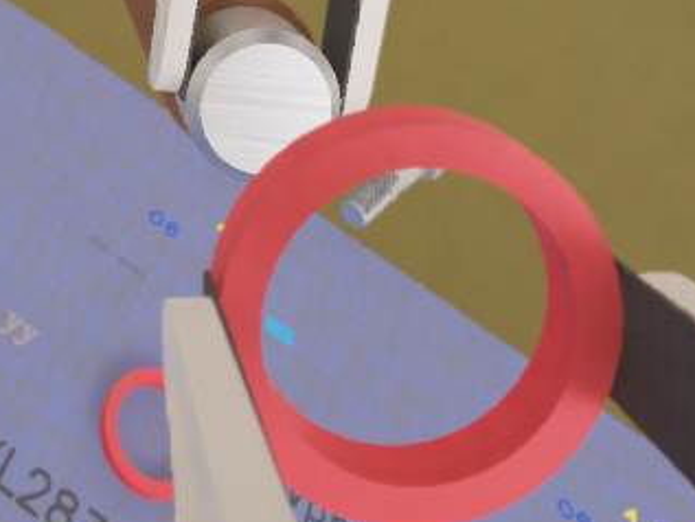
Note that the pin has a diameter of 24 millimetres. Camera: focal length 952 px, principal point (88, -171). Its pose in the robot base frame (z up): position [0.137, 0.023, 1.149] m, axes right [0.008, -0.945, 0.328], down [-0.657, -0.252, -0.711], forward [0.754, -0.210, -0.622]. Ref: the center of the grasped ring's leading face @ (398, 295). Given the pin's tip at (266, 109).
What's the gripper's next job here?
It's lined up and straight, so guide it straight on.

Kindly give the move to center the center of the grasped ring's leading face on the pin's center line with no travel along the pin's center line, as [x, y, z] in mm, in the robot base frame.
[0.0, 0.0, 0.0]

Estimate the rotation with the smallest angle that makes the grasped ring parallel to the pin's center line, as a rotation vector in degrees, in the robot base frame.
[0, 0, 0]

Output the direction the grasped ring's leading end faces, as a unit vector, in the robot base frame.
[0.77, -0.16, -0.61]

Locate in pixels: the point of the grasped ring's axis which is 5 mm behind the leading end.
(419, 325)

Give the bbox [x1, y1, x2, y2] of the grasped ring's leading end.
[206, 104, 587, 484]

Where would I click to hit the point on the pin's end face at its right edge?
(331, 108)

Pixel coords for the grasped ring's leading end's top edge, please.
(400, 104)

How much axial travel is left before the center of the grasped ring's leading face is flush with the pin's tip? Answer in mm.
53.7 mm

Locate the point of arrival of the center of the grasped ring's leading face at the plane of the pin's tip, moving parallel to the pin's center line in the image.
(266, 109)
